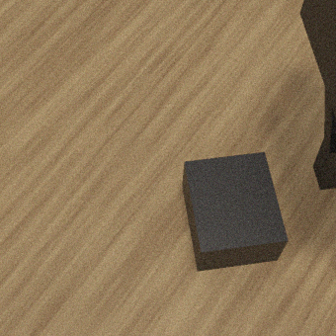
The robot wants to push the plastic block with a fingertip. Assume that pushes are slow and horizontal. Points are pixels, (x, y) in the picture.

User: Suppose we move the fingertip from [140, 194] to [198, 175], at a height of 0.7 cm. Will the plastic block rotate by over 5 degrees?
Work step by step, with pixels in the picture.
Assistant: In the picture, it goes mostly right.
The center of mass is at [231, 211]. Projected to the push's height, it's at [229, 215].
The push's line passes above the center of mass.
Pushing right, above the center of mass, turns it clockwise.
Answer: Yes
